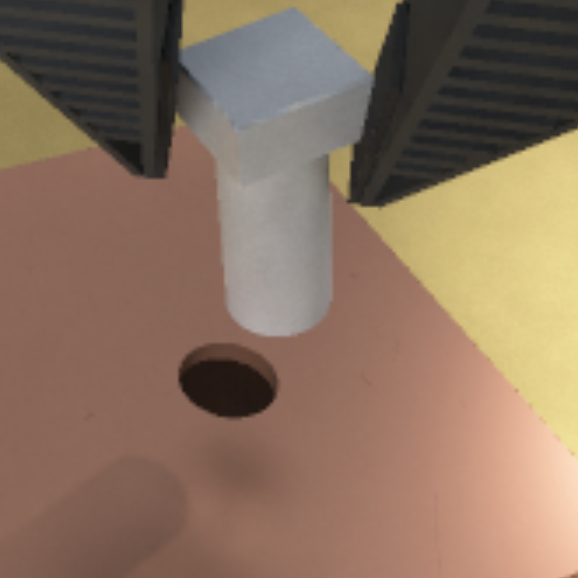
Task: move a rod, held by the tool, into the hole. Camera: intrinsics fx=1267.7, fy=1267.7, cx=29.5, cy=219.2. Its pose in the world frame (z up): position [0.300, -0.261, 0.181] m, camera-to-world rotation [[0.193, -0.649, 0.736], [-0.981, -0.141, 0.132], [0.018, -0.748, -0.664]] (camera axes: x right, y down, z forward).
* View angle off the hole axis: 42.2 degrees

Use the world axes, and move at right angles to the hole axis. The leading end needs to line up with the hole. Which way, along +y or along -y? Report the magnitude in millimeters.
+y, 5.0 mm
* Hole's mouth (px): (228,379)

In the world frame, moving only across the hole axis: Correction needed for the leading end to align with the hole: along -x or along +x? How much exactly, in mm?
+x, 2.2 mm

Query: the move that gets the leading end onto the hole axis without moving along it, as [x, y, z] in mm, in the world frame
[2.2, 5.0, 0.0]

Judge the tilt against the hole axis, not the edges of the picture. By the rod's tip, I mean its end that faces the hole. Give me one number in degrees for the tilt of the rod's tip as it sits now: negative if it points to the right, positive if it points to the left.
-9.7°
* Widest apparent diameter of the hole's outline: 101 px
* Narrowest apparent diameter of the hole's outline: 74 px
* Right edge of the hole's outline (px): (278,389)
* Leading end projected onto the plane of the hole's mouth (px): (257,393)

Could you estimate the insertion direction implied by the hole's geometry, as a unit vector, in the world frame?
[0.00, 0.00, -1.00]

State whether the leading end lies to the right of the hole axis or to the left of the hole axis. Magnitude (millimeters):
Right, 5.2 mm

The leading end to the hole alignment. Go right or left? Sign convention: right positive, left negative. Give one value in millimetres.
-5.2

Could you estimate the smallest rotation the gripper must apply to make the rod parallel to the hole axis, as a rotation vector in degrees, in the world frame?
[10, 3, 0]
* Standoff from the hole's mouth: 22.2 mm

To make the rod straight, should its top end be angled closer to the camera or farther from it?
It should be angled farther from the camera.

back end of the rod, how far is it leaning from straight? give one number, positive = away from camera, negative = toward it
-3.4°
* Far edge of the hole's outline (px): (235,344)
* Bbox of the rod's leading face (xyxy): [226, 262, 330, 336]

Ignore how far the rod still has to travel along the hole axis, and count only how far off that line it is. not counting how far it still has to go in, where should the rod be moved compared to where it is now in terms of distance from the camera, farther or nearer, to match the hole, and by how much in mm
farther, 1.8 mm

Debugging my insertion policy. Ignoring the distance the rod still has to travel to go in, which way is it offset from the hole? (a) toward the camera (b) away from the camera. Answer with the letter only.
a
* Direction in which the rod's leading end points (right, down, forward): [0.16, 0.73, 0.66]
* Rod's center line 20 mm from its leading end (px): (273,201)
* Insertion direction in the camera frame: [-0.02, 0.75, 0.66]
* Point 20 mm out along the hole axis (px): (243,293)
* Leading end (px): (277,298)
